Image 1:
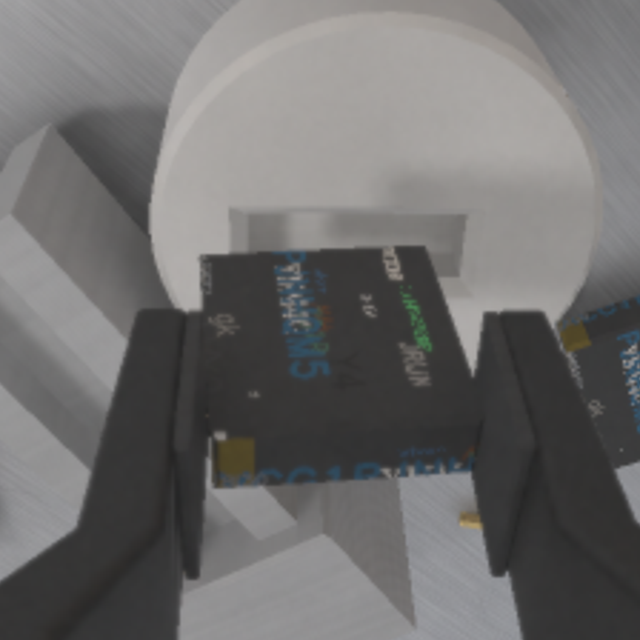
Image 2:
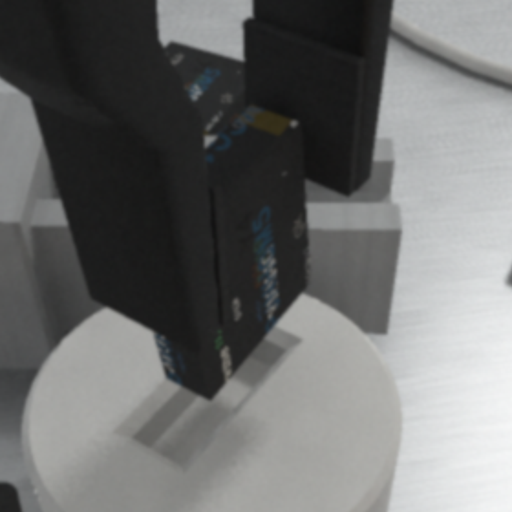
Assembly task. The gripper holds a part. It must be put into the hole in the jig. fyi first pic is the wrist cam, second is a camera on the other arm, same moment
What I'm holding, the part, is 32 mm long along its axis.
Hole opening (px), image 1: [356, 253]
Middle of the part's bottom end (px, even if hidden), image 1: [311, 274]
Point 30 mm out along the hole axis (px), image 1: [374, 399]
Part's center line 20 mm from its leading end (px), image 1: [333, 378]
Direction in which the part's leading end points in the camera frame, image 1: [-0.09, -0.65, 0.75]
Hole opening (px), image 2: [211, 384]
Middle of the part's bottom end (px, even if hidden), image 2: [241, 332]
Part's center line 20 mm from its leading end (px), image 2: [226, 239]
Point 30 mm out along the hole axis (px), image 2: [199, 241]
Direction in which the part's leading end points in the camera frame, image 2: [0.06, 0.55, 0.83]
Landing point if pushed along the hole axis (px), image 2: [242, 365]
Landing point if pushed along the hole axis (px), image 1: [309, 241]
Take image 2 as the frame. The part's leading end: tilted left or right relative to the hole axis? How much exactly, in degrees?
5 degrees right
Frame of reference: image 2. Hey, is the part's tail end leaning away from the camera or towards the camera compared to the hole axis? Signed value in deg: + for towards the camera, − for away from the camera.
+3
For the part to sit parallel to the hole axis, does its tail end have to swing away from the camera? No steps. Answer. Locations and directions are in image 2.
Yes
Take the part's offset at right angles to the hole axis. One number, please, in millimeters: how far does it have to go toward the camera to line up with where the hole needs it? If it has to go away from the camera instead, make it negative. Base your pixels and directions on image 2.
+3.7 mm
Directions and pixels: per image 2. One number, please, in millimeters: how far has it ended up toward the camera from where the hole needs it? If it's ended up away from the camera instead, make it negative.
-3.7 mm
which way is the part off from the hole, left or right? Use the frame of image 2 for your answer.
right
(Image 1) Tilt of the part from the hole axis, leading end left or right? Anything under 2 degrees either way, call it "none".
Left
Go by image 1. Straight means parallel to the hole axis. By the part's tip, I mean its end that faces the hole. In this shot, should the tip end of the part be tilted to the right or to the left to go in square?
It should be tilted to the right.
